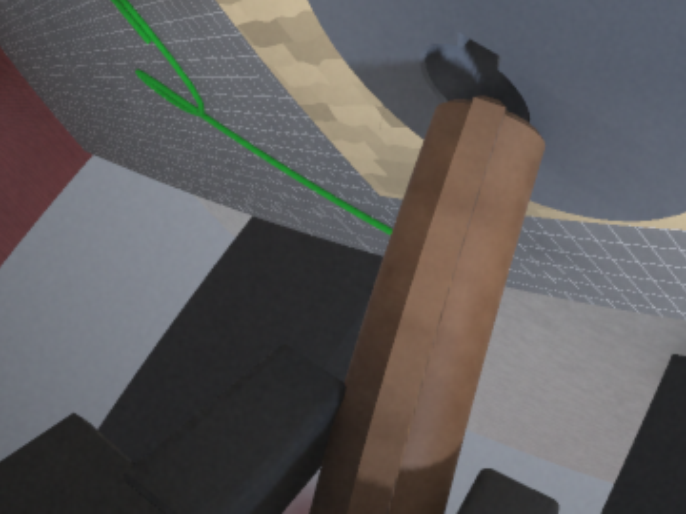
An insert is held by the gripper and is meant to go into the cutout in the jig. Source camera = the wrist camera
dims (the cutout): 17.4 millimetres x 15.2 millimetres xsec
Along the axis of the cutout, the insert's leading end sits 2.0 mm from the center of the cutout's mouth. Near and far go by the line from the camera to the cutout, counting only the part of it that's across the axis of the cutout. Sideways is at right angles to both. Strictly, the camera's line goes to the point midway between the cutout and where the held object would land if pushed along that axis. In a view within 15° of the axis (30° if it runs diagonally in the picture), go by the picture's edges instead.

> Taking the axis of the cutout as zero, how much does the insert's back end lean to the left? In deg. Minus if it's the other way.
-15
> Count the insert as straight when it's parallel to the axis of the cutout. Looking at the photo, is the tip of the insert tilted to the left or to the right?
To the left.
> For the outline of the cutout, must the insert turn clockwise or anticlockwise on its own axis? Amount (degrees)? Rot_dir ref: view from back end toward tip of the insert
0 deg
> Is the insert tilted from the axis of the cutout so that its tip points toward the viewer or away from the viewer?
toward
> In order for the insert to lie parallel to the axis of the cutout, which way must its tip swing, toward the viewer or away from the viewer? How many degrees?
away, 8 deg
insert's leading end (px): [492, 122]
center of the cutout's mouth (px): [473, 92]
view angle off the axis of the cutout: 62 deg
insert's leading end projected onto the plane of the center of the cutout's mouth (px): [500, 111]
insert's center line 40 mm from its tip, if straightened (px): [307, 399]
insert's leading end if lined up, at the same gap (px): [464, 103]
